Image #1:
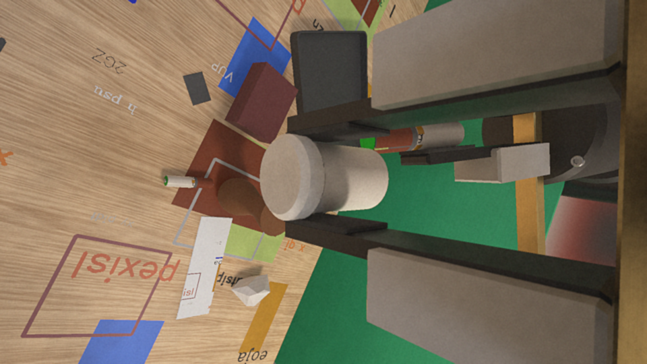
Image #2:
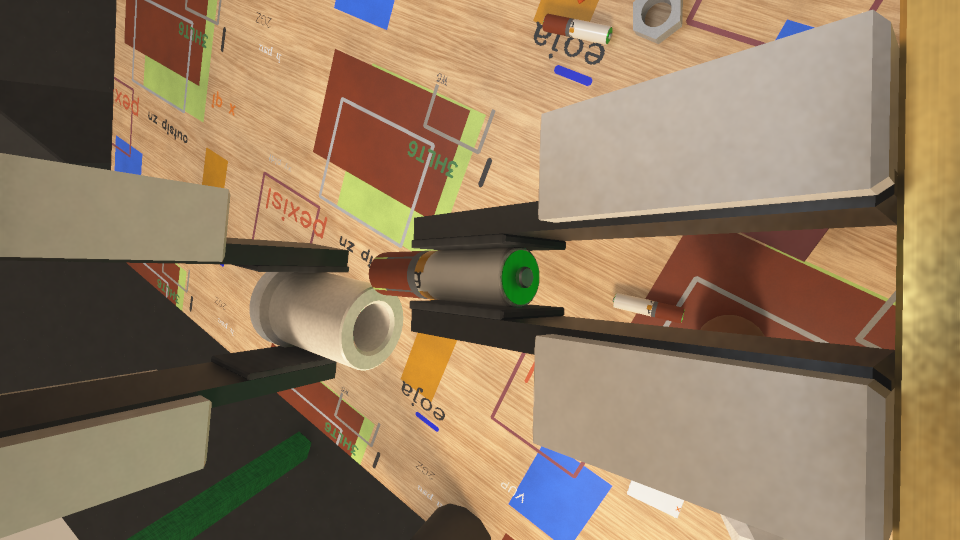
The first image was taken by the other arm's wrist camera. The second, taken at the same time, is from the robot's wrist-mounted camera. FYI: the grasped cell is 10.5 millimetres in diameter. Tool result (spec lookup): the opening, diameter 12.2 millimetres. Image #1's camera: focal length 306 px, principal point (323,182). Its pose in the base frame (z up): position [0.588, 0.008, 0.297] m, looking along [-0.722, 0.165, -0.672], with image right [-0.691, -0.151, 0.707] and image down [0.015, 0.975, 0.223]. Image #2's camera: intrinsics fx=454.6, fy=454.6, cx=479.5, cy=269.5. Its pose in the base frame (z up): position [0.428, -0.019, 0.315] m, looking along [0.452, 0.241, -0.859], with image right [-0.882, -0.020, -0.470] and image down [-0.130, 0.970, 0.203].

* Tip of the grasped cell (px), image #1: (367,140)
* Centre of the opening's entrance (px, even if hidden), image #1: (364,178)
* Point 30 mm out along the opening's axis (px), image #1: (412,179)
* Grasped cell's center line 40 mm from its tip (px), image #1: (447,134)
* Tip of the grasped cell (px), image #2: (387,273)
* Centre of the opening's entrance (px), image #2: (374,328)
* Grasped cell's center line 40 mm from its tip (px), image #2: (505,276)
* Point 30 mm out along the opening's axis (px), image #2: (475,359)
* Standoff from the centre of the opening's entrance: 1.5 mm
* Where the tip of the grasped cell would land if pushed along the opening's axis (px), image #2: (382,272)
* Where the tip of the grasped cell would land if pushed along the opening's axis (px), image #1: (364,139)
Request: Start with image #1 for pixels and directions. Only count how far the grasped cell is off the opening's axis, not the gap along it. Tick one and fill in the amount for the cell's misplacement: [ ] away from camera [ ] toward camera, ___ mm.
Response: Away from camera, 1.9 mm
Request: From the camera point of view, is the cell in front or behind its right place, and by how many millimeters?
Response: Behind, 1.9 mm
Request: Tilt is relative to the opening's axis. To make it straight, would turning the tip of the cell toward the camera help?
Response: Yes
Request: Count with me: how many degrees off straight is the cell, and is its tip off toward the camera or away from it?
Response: 14 degrees, away from the camera.
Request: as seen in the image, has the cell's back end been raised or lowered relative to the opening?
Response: it's been raised.
